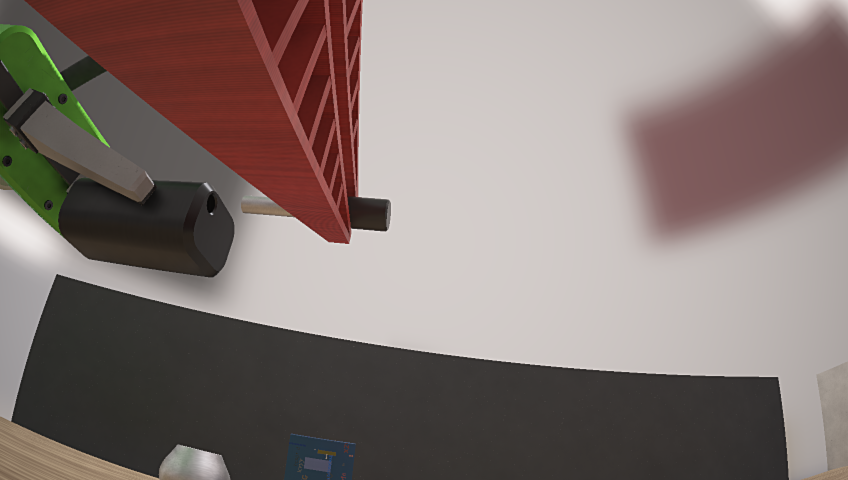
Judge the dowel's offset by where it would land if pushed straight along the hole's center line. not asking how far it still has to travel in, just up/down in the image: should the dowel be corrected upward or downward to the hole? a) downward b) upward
a
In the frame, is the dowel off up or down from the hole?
up
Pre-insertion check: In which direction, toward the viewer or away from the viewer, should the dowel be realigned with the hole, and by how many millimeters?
Toward the viewer, 1.8 mm
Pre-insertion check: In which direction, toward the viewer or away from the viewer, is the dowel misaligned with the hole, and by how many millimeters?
Away from the viewer, 1.8 mm
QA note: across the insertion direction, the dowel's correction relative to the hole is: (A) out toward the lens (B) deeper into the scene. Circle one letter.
A
